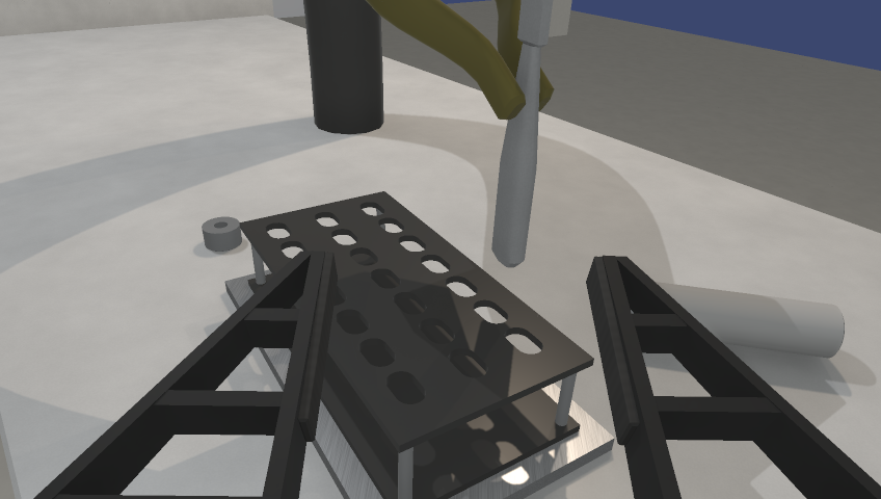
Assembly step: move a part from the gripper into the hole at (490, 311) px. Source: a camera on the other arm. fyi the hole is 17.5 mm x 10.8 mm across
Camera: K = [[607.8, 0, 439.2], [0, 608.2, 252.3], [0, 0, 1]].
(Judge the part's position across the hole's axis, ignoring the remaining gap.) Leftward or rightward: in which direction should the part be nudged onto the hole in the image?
Leftward

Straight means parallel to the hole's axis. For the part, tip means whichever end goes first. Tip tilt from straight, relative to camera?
2.0° away from the camera.

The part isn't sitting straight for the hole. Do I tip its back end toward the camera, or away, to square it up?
Away

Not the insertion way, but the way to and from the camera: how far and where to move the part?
8 mm closer to the camera

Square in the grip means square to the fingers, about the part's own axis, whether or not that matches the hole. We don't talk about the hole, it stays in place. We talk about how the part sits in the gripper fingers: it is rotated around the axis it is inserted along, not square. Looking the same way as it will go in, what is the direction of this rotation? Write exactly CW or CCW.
CW

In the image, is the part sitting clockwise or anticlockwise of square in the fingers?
clockwise

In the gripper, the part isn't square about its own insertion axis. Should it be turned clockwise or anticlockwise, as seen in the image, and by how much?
anticlockwise, 4.5°
